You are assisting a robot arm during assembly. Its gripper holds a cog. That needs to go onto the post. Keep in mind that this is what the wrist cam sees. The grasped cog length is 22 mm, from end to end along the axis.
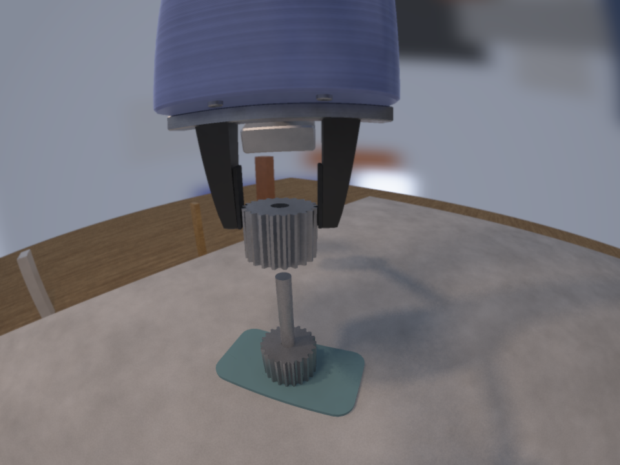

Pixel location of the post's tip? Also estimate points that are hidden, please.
(283, 276)
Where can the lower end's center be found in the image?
(281, 253)
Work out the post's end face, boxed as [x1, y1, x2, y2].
[275, 272, 291, 280]
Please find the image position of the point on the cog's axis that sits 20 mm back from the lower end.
(279, 209)
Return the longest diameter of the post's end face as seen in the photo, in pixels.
16 px
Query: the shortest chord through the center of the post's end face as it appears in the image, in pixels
8 px
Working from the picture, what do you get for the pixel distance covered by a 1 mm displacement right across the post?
2.1
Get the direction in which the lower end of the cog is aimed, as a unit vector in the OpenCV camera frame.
[-0.01, 0.94, 0.34]
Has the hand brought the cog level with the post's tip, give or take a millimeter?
No
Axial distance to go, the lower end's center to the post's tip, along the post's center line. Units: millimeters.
12.3 mm
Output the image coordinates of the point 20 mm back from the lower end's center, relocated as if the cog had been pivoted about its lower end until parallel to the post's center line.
(278, 209)
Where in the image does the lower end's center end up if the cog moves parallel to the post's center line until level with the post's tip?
(282, 277)
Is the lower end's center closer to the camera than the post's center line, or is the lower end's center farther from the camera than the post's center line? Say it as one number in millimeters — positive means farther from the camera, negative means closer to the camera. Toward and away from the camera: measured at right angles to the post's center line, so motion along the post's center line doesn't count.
-0.8
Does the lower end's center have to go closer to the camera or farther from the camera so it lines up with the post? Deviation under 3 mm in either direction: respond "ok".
ok
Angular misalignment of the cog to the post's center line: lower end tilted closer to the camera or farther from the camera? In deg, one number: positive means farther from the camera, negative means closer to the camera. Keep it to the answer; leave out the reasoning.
-1
